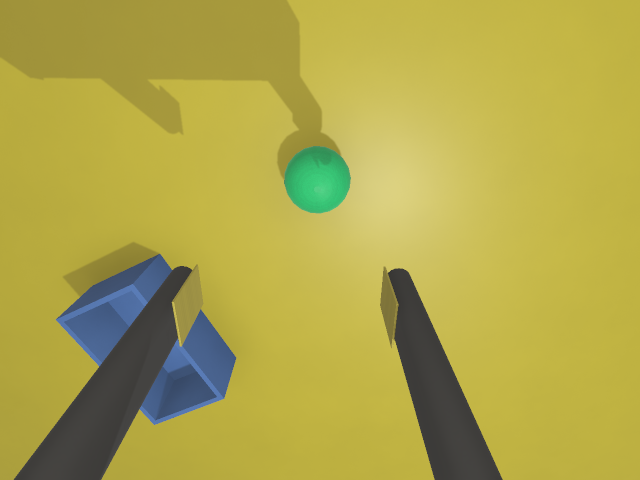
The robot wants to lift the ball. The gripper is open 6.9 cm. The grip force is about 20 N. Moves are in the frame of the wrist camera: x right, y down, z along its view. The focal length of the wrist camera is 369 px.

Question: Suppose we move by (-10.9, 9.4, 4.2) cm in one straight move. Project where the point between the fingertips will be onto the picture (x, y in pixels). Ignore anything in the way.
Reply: (78, 464)

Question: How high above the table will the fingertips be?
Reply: 14.0 cm

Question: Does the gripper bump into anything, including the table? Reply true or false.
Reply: false
